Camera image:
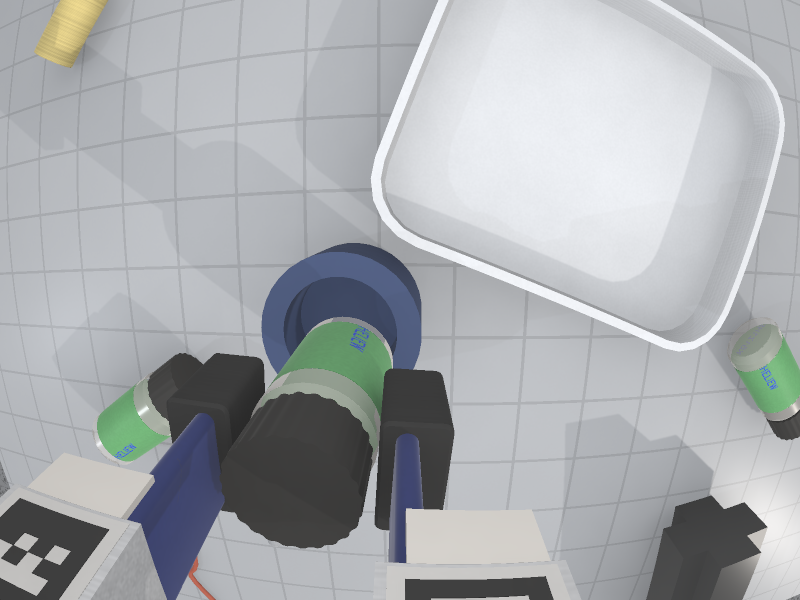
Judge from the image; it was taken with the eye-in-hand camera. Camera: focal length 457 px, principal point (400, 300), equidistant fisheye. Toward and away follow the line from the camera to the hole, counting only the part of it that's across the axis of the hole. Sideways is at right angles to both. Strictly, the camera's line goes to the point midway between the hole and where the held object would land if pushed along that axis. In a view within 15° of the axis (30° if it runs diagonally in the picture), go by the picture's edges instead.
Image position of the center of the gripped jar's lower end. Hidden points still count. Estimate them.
(347, 358)
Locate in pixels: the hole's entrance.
(339, 334)
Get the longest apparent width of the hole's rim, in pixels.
115
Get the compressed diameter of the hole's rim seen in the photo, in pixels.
108
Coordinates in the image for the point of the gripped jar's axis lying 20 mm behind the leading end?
(329, 399)
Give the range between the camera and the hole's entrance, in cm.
11.0 cm
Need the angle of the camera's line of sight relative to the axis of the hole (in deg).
19
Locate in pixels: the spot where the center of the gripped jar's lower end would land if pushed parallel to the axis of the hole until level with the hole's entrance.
(352, 348)
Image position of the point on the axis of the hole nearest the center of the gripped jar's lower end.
(333, 343)
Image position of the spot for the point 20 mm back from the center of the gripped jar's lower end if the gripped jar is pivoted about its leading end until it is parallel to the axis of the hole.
(330, 393)
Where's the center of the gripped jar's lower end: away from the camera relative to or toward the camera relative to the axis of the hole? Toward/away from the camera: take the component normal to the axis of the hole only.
Away
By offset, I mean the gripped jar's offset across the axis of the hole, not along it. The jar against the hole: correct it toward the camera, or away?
toward the camera
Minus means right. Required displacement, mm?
4.4 mm
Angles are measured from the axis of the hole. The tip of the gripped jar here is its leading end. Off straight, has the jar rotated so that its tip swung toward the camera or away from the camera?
Toward the camera
